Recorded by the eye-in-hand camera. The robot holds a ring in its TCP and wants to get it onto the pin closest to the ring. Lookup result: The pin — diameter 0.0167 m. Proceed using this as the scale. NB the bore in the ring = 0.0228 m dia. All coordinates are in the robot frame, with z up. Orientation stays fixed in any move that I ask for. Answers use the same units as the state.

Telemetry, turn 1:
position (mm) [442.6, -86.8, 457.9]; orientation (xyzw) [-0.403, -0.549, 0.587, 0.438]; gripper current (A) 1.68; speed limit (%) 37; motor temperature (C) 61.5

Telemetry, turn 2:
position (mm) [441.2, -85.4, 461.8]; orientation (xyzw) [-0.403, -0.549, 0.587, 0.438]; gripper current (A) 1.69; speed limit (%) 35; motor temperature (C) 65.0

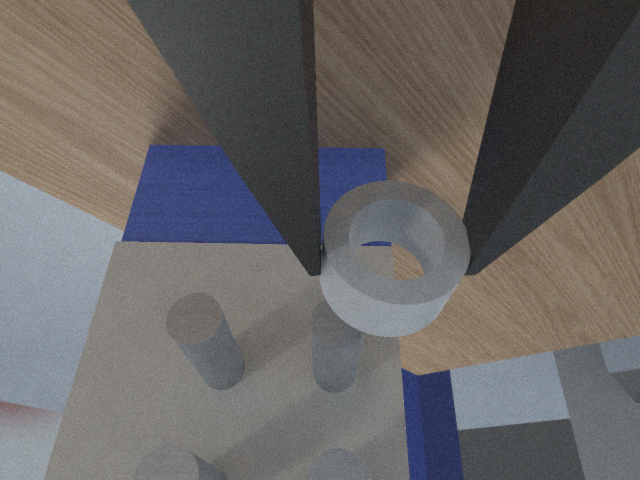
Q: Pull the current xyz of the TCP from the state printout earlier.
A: [441.2, -85.4, 461.8]
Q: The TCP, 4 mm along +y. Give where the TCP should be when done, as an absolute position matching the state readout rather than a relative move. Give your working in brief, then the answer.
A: Now at [441.2, -85.4, 461.8]
Move by [0.0, 4.0, 0.0]
x: 441.2 + 0.0 = 441.2
y: -85.4 + 4.0 = -81.4
z: 461.8 + 0.0 = 461.8
Final answer: [441.2, -81.4, 461.8]
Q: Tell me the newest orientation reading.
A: [-0.403, -0.549, 0.587, 0.438]
